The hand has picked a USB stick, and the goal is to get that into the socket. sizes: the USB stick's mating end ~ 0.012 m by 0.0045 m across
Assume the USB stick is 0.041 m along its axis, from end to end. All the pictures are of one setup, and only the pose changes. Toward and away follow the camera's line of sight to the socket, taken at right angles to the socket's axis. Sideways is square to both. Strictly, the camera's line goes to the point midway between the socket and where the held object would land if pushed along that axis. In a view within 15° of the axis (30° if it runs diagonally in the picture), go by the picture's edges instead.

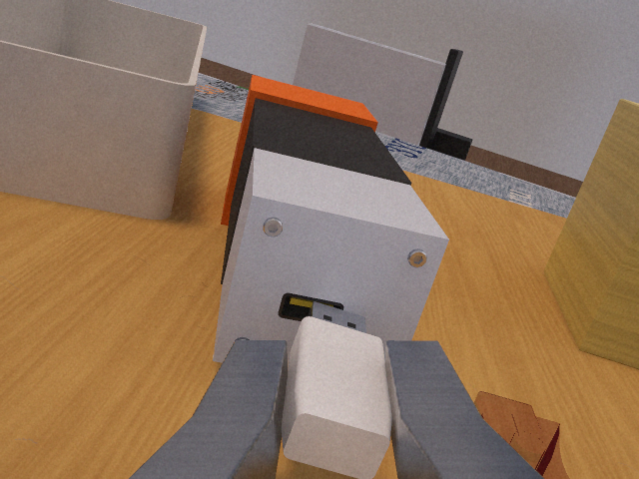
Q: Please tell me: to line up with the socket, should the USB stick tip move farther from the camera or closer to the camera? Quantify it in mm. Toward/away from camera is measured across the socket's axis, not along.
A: closer, 2.3 mm
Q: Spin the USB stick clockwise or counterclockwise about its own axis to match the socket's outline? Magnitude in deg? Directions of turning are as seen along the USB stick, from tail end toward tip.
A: counterclockwise, 3°
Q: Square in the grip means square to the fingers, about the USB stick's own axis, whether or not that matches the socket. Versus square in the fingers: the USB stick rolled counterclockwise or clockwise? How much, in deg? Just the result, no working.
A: clockwise, 19°
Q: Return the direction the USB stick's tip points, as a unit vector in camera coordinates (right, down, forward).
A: [0.02, -0.38, 0.93]

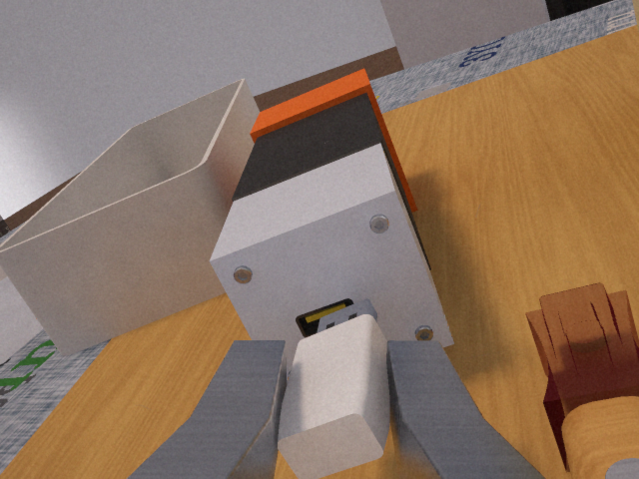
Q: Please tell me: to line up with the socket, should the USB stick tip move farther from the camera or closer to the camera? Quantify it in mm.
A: farther, 2.5 mm
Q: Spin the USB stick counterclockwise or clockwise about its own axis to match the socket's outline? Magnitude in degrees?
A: clockwise, 6°
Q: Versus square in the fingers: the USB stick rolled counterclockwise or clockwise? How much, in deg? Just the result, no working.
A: counterclockwise, 28°
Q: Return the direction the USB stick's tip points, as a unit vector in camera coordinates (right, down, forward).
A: [0.11, -0.39, 0.91]

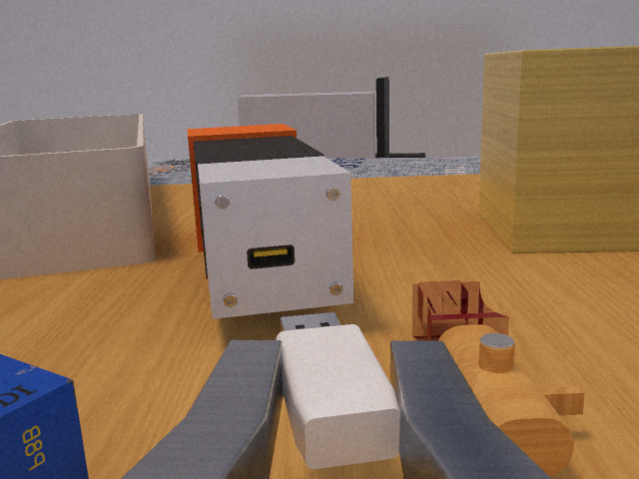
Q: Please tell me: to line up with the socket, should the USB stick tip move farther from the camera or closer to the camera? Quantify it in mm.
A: closer, 2.1 mm
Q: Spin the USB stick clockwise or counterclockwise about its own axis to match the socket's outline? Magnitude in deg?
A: counterclockwise, 1°
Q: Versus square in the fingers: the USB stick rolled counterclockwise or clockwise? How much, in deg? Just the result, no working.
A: 0°
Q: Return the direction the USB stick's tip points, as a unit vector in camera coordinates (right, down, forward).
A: [-0.19, -0.31, 0.93]

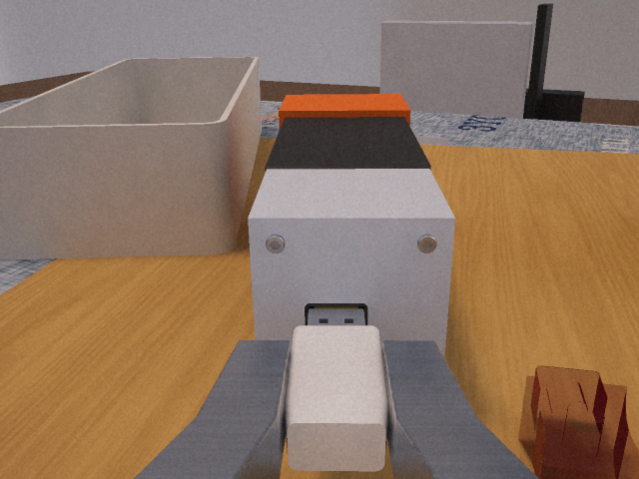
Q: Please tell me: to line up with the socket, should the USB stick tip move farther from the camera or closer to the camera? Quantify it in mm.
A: 0.0 mm
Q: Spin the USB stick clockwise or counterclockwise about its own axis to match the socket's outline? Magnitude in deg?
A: 0°
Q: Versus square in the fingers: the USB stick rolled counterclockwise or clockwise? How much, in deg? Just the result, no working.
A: 0°
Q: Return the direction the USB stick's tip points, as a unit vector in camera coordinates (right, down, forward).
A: [0.02, -0.38, 0.93]

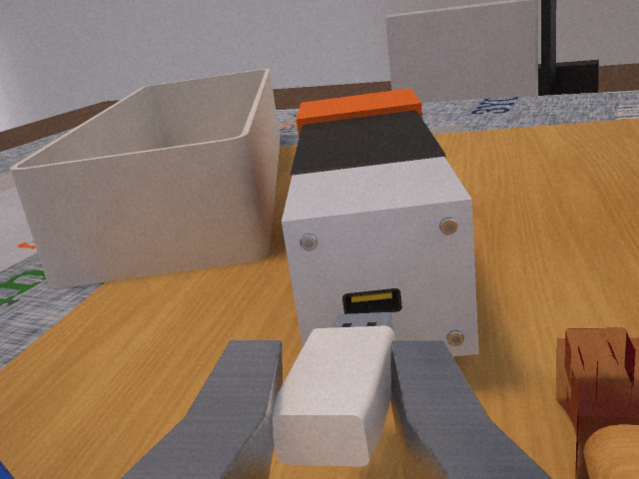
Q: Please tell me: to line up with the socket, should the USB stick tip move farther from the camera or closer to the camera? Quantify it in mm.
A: farther, 1.7 mm
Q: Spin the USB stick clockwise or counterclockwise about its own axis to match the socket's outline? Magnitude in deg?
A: clockwise, 2°
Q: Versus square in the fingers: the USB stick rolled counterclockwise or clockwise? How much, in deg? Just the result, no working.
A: counterclockwise, 9°
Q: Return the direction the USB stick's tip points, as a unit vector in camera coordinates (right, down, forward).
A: [0.24, -0.33, 0.91]

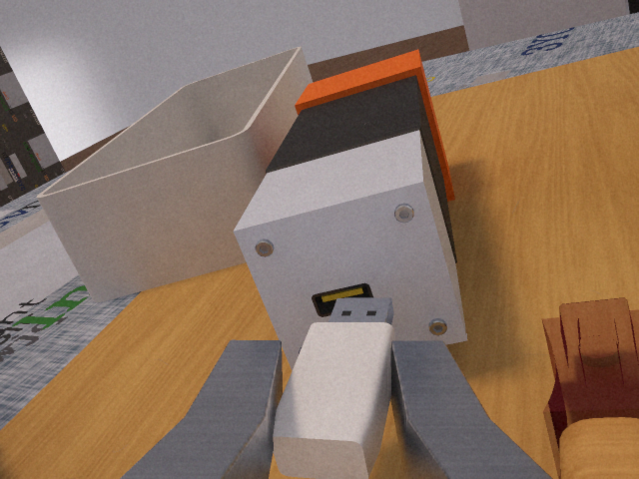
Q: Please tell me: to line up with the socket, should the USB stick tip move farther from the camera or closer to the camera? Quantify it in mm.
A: farther, 3.1 mm
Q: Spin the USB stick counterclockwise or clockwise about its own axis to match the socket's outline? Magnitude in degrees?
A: counterclockwise, 9°
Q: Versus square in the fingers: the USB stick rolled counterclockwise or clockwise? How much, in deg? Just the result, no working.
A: counterclockwise, 10°
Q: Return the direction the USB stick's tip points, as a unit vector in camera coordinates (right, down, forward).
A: [0.24, -0.50, 0.83]

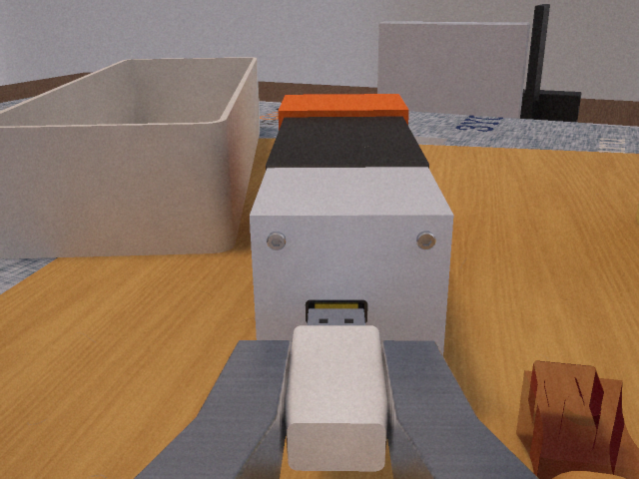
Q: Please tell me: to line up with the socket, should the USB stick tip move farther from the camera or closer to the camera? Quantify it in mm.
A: farther, 0.1 mm
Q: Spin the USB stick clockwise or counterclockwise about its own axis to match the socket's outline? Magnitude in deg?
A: 0°
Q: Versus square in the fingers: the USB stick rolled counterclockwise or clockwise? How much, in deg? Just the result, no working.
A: 0°
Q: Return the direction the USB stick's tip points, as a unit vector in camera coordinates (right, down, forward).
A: [0.02, -0.38, 0.93]
